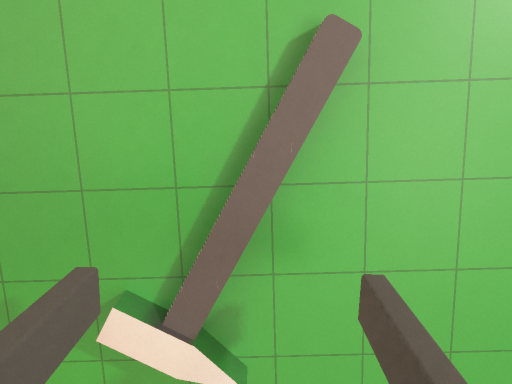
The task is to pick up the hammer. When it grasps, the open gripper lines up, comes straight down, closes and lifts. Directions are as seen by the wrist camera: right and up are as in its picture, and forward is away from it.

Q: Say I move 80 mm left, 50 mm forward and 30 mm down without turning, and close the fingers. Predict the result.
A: A finger hits the hammer on the way in.

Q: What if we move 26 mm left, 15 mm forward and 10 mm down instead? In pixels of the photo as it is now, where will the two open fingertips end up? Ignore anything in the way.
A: (54, 305) and (291, 311)

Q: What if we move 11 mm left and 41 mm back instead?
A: (10, 323) and (357, 332)

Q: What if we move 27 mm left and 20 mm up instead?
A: (33, 240) and (291, 246)

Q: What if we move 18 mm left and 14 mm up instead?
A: (55, 256) and (313, 263)

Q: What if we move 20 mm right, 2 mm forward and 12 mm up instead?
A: (151, 260) and (407, 267)
